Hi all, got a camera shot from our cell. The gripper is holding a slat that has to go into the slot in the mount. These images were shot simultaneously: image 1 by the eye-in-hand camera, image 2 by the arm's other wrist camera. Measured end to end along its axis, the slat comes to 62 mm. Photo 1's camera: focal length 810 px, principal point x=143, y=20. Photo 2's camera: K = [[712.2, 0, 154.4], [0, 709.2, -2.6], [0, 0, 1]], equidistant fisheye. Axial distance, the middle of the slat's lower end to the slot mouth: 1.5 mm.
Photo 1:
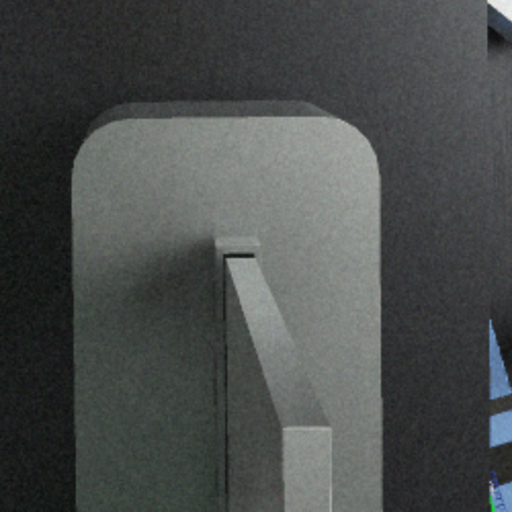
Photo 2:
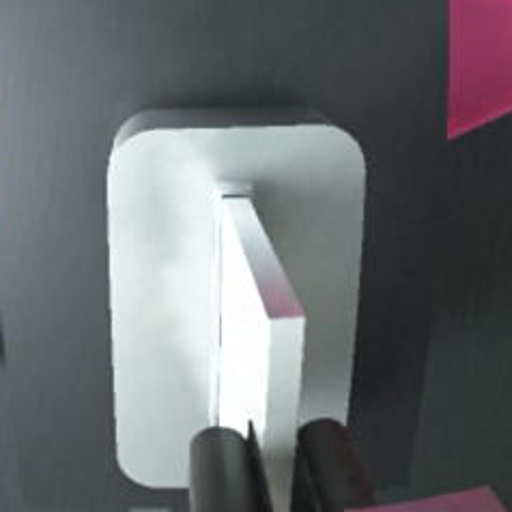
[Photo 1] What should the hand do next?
It's lined up and straight, so guide it straight in.
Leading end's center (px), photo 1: x=242, y=424
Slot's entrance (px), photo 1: x=240, y=420
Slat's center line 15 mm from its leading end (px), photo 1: x=252, y=470
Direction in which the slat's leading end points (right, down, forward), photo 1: [0.00, -0.02, 1.00]
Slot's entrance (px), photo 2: x=232, y=321
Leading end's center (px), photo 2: x=233, y=324
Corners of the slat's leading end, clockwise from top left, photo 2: x=222, y=198, x=247, y=197, x=241, y=430, x=218, y=432
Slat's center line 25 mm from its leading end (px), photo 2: x=246, y=377
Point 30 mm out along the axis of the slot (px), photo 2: x=248, y=386
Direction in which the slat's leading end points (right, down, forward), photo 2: [-0.01, -0.01, 1.00]
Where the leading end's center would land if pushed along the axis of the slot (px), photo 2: x=232, y=321
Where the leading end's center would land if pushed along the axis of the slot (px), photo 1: x=241, y=420
